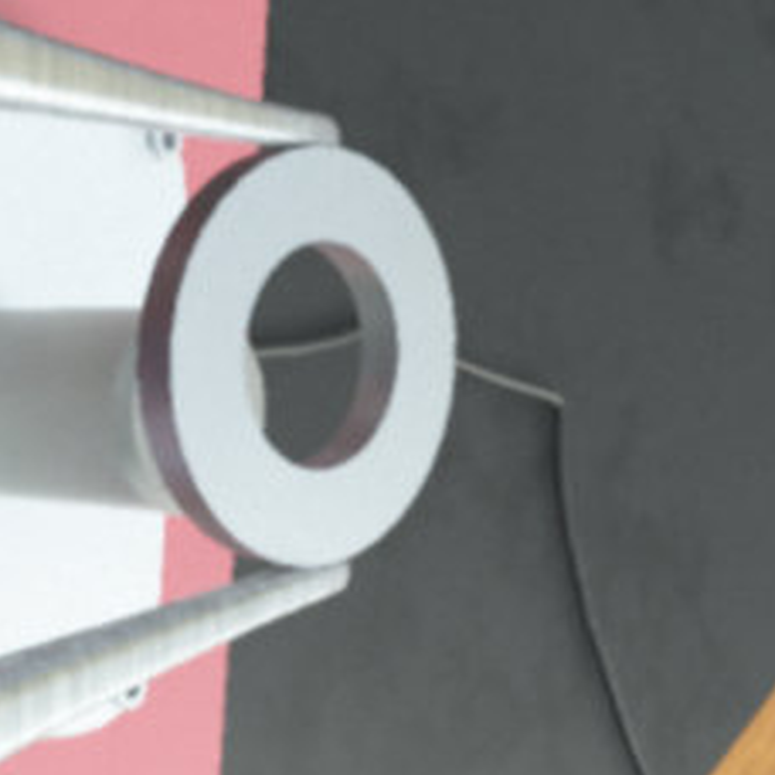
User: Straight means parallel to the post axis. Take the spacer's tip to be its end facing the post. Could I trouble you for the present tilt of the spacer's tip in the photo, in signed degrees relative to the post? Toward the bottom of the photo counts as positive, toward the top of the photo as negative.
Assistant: -2°

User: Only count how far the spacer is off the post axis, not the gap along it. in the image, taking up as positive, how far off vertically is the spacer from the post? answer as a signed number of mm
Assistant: +6 mm
